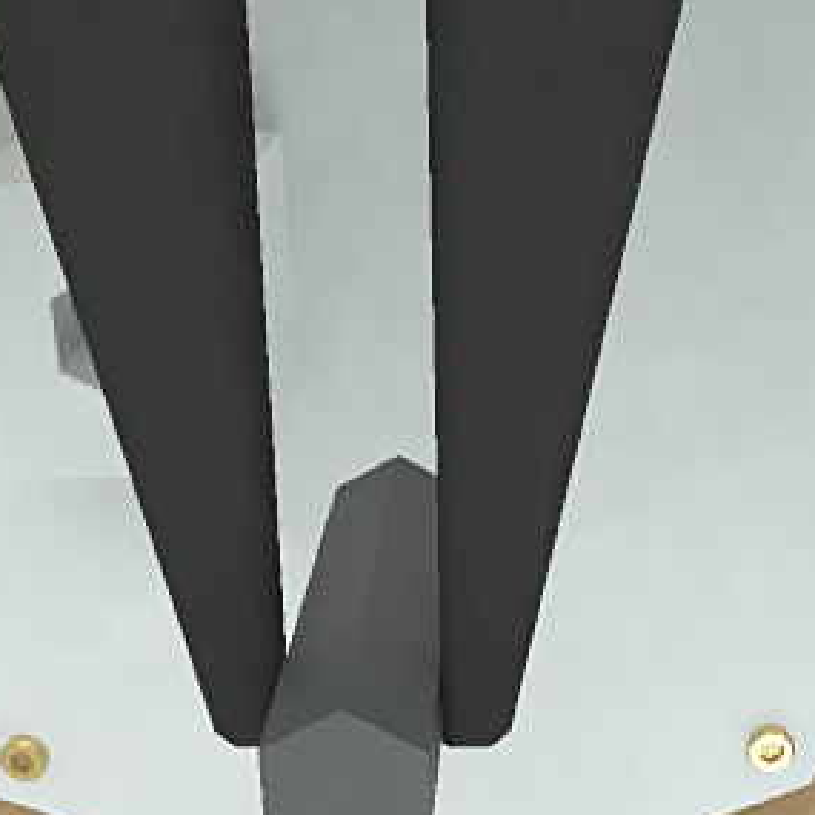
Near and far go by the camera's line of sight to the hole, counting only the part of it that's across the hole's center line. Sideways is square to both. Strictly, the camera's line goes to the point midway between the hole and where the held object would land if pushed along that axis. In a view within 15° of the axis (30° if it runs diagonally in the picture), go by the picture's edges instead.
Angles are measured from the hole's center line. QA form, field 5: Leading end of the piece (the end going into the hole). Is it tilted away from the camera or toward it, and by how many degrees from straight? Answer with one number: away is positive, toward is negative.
-2°
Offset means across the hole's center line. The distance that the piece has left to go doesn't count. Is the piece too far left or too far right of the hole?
right
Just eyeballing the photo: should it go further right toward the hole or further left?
It should go further left.
